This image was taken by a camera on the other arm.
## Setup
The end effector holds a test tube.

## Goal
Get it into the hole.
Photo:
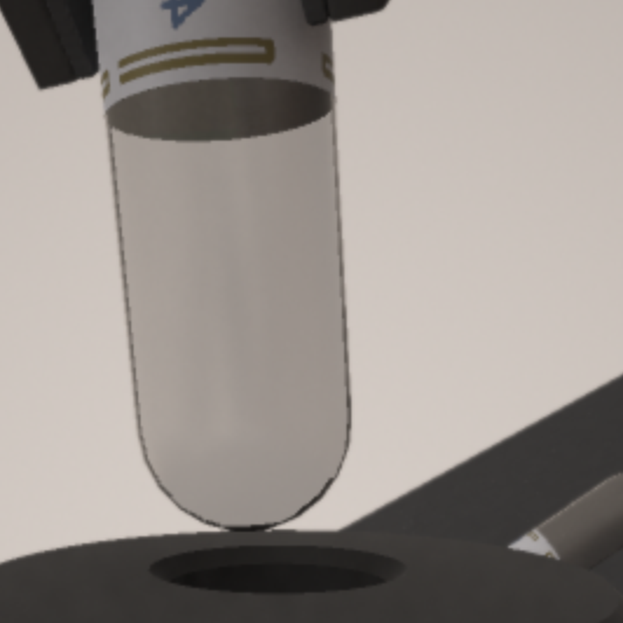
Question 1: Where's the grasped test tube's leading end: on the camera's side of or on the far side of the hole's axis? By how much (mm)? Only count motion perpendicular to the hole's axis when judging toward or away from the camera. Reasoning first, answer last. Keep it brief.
Tip at (252, 528), hole at (278, 566)
Gap along the axis ≈ 3.9 mm
Pushed straight in, it lands at (252, 562)
Its miss has a component of 3.9 px away from the camera
Scale that way ≈ 1.61 px/mm
Offset = 3.9 / 1.61 = 2.4 mm
So: far side, 2.4 mm

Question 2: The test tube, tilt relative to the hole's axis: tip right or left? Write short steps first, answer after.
Tip at (252, 528)
50 mm back along its center line: (215, 46)
If it were straight, that would be at (249, 41)
The difference has a component of 34.2 px left
At about 9.76 px/mm, that's 34.2 / 9.76 = 3.5 mm
Its tail end leans asin(3.5 / 50) = 4° that way, so its tip points right
So: right

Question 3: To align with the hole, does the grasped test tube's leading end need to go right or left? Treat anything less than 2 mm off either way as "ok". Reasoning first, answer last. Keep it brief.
Tip at (252, 528), hole at (278, 566)
Gap along the axis ≈ 3.9 mm
Pushed straight in, it lands at (252, 562)
Its miss has a component of 25.6 px left
Scale that way ≈ 8.76 px/mm
Offset = 25.6 / 8.76 = 2.9 mm
So: right

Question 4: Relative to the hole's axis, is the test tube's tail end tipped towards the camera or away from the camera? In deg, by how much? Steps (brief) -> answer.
If it were straight, the test tube would be seen about 81° from end-on
It's seen about 83° from end-on
Its tail end leans 83 - 81 = 2° away from the camera, so its tip points towards the camera
So: away, 2°

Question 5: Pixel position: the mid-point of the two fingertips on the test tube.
(222, 23)

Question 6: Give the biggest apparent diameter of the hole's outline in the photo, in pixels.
222 px

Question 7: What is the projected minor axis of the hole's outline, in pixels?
42 px

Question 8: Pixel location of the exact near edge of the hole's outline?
(279, 589)

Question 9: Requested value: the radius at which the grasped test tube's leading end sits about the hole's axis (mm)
3.8 mm
